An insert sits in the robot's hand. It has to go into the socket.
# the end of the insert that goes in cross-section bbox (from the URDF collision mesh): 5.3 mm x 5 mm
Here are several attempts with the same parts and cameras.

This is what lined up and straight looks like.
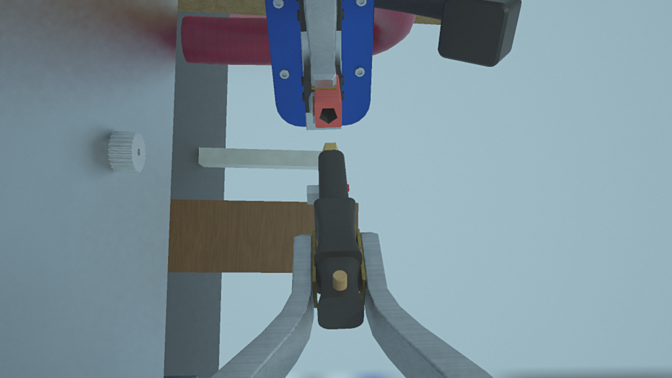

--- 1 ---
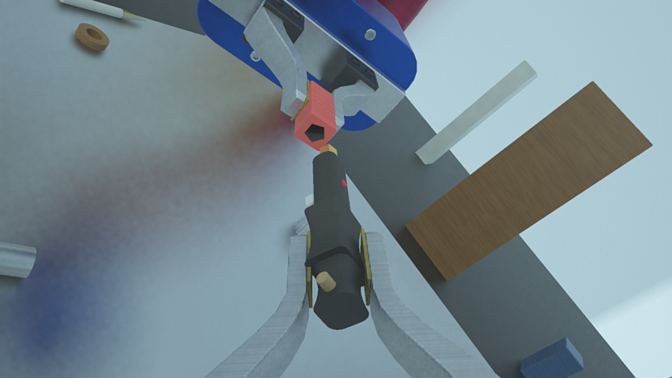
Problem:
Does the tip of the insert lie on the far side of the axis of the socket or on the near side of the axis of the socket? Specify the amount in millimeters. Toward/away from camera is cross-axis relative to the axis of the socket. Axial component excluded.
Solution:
6.2 mm to the far side
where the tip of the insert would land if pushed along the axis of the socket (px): (327,150)

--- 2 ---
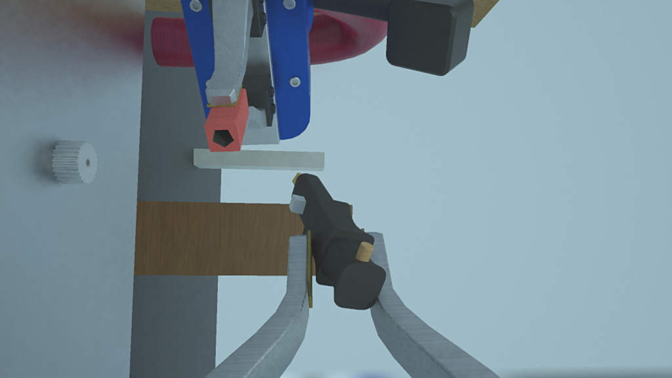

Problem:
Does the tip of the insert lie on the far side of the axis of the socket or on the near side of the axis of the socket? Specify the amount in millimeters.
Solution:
9.8 mm to the far side
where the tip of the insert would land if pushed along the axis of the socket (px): (300,177)

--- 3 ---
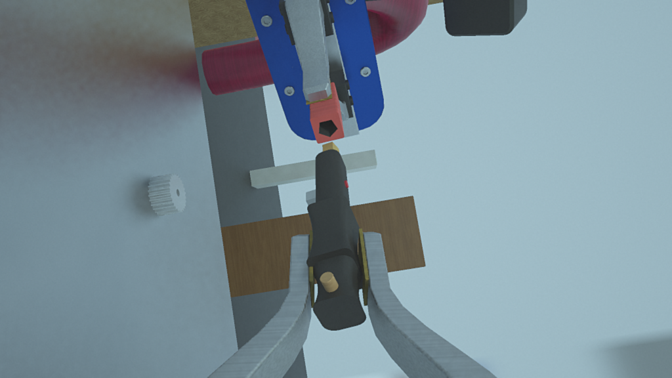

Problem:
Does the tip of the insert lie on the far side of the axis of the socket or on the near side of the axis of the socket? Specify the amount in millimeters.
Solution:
1.6 mm to the far side
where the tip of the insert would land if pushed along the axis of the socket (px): (328,132)

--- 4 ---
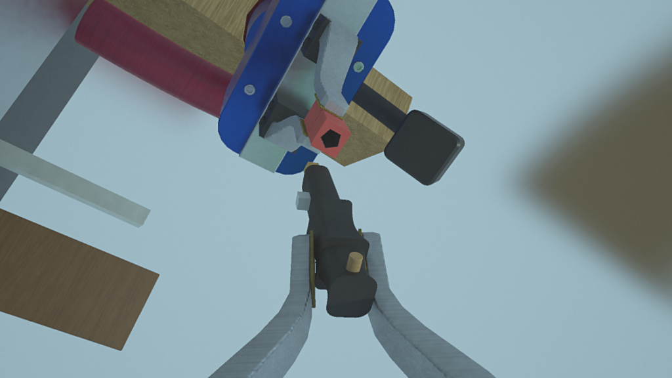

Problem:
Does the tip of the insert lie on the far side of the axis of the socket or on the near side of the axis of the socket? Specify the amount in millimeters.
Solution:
7.2 mm to the far side
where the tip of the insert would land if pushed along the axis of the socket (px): (311,167)
